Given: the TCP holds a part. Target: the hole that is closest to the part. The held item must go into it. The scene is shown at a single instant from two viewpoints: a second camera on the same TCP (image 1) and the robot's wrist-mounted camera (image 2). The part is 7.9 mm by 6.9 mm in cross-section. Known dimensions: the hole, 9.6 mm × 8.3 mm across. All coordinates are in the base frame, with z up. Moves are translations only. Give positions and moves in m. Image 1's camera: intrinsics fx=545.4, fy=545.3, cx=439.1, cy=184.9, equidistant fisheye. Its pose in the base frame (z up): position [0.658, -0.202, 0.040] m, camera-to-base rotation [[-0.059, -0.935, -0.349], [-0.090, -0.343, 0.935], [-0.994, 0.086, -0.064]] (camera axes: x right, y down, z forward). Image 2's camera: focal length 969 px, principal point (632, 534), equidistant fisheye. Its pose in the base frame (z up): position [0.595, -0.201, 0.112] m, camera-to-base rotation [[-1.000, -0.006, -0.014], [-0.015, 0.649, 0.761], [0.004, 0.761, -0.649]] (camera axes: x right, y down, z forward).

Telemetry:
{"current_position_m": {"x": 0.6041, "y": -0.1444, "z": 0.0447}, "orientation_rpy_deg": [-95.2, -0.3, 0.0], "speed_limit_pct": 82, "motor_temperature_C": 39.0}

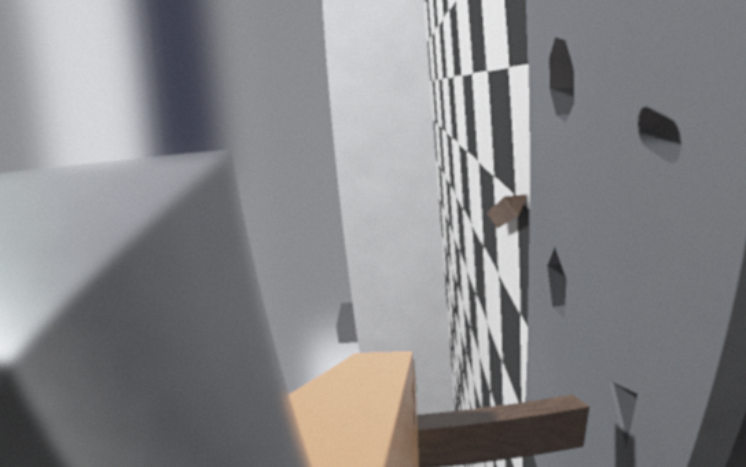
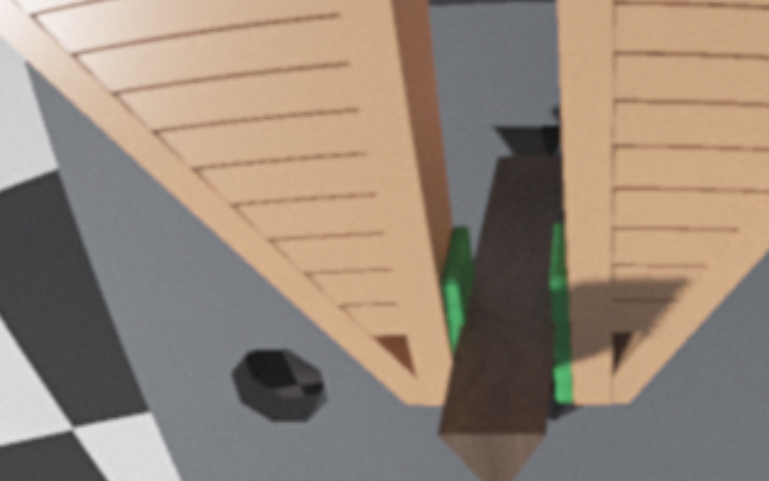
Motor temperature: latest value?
39.0 C
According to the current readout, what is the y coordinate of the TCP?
-0.1444
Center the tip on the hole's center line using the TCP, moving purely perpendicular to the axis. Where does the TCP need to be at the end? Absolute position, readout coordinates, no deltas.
{"x": 0.6041, "y": -0.1444, "z": 0.0447}
